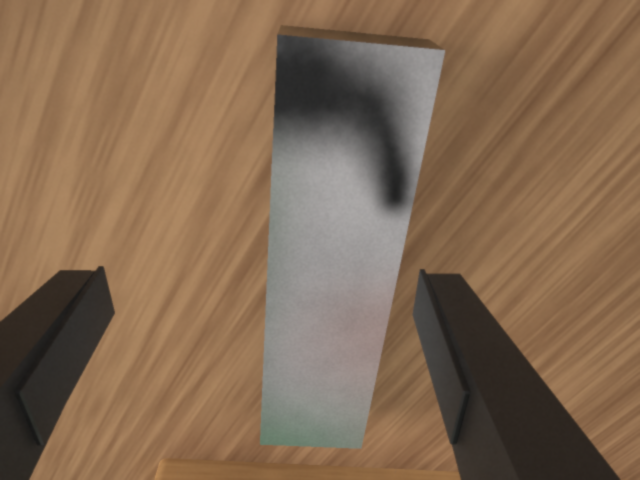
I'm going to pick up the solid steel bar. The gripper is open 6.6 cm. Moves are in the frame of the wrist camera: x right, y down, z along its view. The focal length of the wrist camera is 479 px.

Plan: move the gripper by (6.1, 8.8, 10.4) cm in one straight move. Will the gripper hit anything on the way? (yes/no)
yes

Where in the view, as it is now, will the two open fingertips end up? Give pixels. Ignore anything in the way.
(357, 467) and (509, 467)

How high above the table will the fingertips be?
-0.3 cm
